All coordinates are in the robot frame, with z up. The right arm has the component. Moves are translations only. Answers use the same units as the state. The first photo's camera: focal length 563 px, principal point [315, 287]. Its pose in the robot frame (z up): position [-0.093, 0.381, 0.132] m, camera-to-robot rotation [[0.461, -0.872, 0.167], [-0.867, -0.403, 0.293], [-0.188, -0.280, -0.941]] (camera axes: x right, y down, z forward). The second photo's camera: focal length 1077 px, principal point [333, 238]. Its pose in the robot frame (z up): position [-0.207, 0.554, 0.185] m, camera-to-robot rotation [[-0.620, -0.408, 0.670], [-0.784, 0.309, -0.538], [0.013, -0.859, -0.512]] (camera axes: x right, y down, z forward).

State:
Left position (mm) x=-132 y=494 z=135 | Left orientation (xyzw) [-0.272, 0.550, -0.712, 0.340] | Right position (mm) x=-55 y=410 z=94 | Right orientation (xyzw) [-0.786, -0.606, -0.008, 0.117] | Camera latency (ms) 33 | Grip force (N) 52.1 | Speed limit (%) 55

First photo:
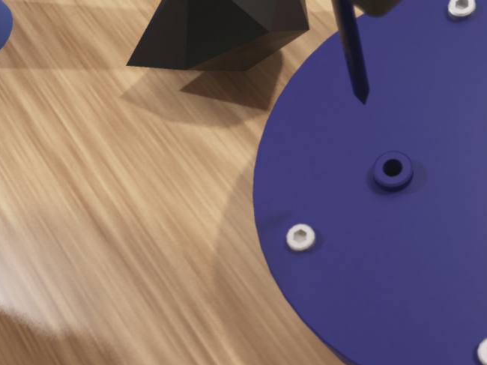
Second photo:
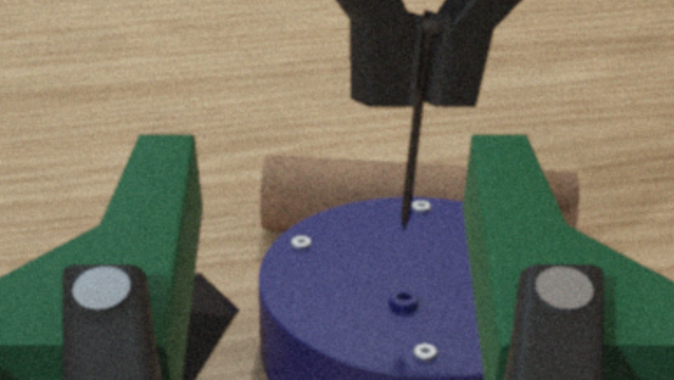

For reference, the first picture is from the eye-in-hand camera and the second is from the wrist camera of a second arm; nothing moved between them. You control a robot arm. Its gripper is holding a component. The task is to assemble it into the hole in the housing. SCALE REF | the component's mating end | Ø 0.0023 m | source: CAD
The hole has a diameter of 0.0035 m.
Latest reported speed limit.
55%
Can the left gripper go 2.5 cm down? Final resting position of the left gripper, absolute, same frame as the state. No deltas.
x=-132 y=494 z=110
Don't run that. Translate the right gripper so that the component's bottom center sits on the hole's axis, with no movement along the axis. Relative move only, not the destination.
x=1 y=-3 z=0
